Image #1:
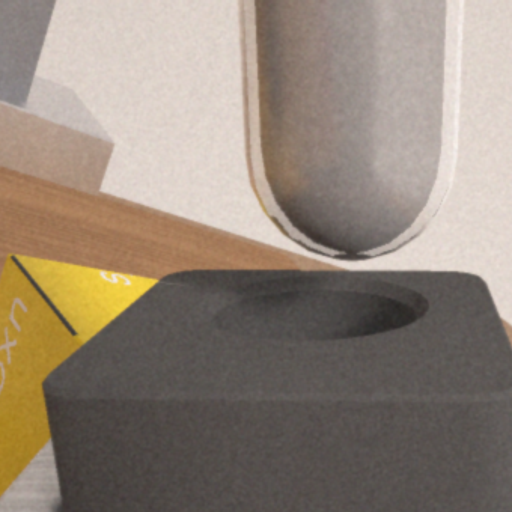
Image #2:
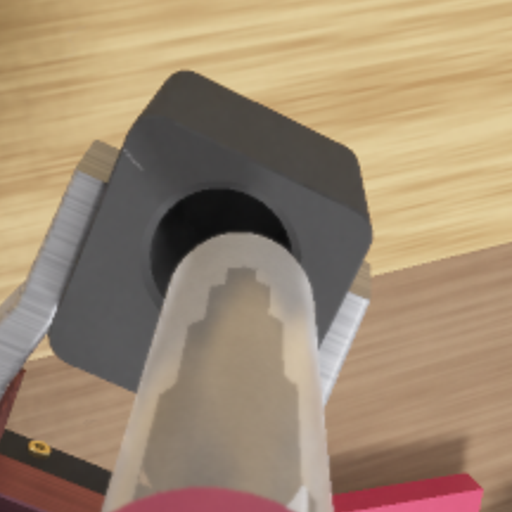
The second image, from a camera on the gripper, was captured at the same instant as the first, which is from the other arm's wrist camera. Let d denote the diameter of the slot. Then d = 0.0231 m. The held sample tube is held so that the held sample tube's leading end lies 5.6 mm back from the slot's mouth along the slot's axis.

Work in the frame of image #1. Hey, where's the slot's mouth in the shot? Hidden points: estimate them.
[314, 304]

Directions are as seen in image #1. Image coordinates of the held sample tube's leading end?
[351, 257]

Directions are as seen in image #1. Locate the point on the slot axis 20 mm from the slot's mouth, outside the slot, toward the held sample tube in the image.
[308, 116]

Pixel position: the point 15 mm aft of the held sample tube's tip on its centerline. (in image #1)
[351, 111]

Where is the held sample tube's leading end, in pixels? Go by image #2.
[242, 288]

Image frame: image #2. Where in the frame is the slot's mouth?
[220, 262]

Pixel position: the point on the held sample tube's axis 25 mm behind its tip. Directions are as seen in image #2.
[237, 337]

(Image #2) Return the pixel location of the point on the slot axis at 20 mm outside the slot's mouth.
[212, 299]

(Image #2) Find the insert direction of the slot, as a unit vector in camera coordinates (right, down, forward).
[0.00, -0.44, 0.90]

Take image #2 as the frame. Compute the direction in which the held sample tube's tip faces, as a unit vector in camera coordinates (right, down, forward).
[-0.02, -0.43, 0.90]

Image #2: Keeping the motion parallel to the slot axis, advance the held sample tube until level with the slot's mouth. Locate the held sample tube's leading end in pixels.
[243, 278]

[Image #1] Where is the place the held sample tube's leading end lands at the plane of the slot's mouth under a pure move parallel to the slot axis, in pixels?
[352, 306]

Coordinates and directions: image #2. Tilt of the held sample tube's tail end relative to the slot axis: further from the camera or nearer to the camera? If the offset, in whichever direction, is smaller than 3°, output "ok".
ok

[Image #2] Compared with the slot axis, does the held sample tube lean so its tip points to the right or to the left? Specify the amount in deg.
Left, 1°

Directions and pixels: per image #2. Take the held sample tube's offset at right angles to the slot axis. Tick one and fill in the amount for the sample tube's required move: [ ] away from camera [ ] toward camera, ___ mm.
Toward camera, 1.8 mm

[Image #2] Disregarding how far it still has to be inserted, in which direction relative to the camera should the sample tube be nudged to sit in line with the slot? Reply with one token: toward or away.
toward

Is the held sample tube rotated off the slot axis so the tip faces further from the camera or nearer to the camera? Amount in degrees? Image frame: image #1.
Nearer, 1°

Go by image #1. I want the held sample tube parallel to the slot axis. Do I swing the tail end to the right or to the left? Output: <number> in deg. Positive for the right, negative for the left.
-1
